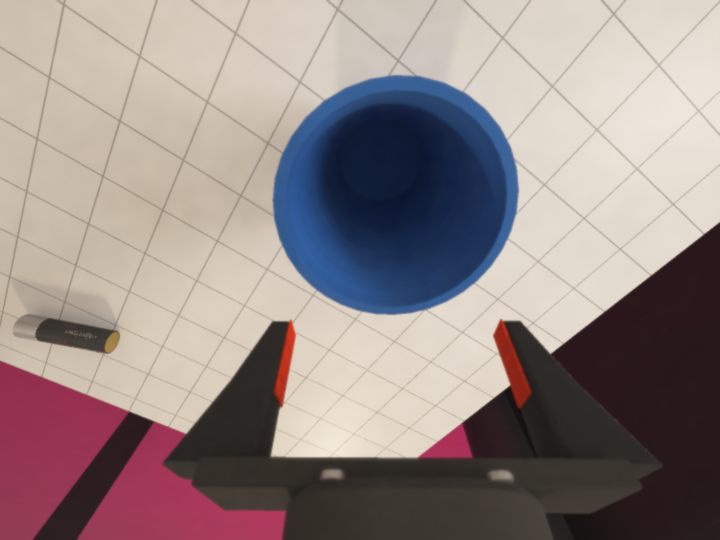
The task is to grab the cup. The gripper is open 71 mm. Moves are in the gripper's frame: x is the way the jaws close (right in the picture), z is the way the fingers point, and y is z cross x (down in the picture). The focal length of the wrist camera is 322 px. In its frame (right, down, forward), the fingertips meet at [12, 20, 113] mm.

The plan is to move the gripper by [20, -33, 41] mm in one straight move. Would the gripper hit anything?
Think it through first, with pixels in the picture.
Path of the gripper's tip: [394, 327] to [446, 185]
Height above the table: 114 mm to 83 mm
After 16 mm, a finger hits the cup at [310, 282].
Answer: Yes
